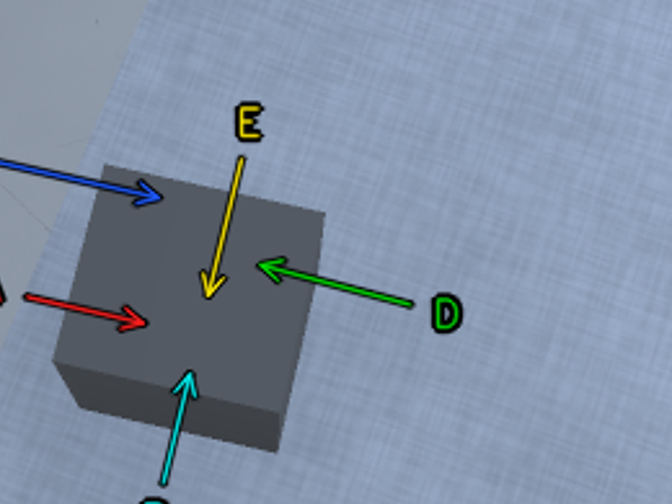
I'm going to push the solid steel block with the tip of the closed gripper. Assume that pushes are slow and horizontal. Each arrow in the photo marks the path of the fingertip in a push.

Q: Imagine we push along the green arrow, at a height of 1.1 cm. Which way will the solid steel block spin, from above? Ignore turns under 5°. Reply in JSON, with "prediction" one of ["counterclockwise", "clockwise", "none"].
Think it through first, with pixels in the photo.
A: The push goes from (410, 304) to (260, 265).
In the photo, it goes mostly left.
The center of mass is at (195, 316). Projected to the push's height, it's at (198, 334).
The push's line passes above the center of mass.
Pushing left, above the center of mass, turns it counterclockwise.
Answer: {"prediction": "counterclockwise"}
